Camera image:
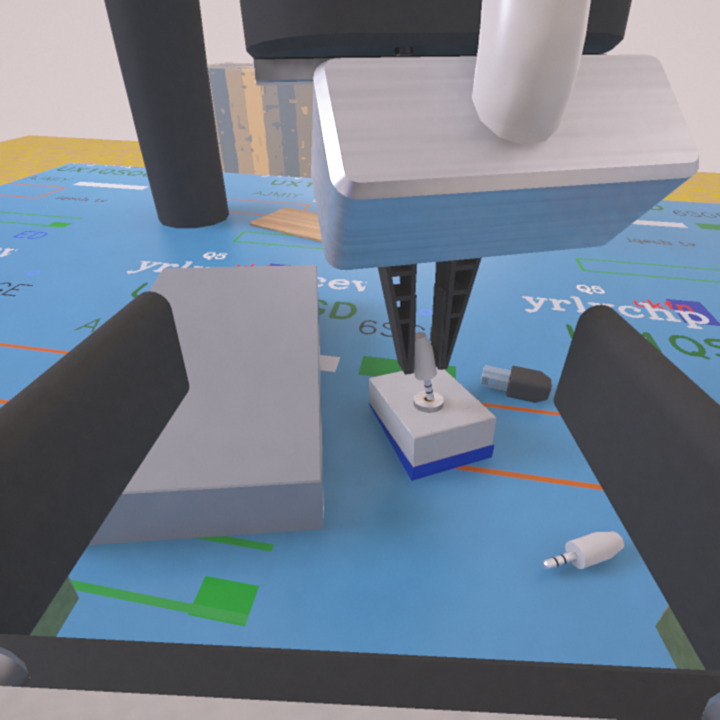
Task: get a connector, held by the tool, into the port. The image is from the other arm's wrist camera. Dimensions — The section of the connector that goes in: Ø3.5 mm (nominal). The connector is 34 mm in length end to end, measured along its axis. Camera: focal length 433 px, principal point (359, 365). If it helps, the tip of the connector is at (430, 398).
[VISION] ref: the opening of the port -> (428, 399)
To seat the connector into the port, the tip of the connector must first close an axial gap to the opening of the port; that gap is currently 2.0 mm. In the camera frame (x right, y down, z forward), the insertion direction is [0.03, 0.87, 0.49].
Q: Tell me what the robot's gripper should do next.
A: Swing the connector's tail end 12 deg right and 4 deg away from the camera, pivoting on its tip. Shift the connector 1.0 mm left and 2.6 mm away from the camera. Then guide it straight in.
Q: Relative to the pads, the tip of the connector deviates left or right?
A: Right
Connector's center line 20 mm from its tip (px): (423, 363)
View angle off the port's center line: 56 deg
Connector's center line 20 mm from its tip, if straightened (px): (432, 361)
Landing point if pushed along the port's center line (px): (430, 402)
